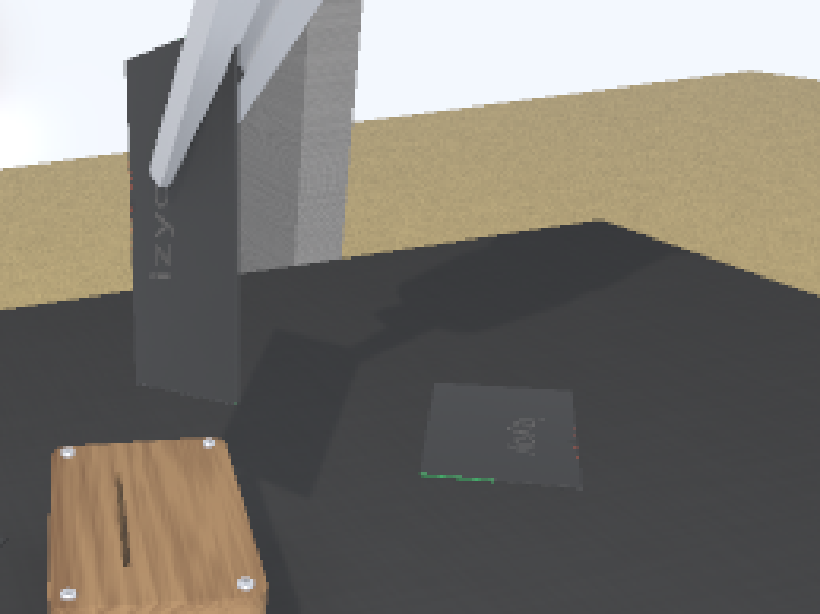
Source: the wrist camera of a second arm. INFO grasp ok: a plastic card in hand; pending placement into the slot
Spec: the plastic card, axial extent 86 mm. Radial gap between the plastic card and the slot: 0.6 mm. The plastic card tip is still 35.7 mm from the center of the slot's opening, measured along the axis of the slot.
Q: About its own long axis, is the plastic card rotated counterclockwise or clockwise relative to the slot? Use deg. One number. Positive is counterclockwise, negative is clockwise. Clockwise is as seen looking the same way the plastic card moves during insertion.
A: +24
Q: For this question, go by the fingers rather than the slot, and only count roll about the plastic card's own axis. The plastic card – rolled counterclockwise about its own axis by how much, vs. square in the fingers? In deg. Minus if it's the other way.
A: -13
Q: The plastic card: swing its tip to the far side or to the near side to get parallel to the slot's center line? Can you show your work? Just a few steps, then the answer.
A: If it were straight, the plastic card would be seen about 67° from end-on
It's seen about 82° from end-on
Its back end leans 82 - 67 = 15° to the far side, so its tip points to the near side
So: Far side
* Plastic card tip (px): [182, 393]
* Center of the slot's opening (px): [122, 515]
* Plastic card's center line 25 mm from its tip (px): [181, 298]
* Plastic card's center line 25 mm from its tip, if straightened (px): [182, 303]
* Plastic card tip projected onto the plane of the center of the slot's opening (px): [183, 507]
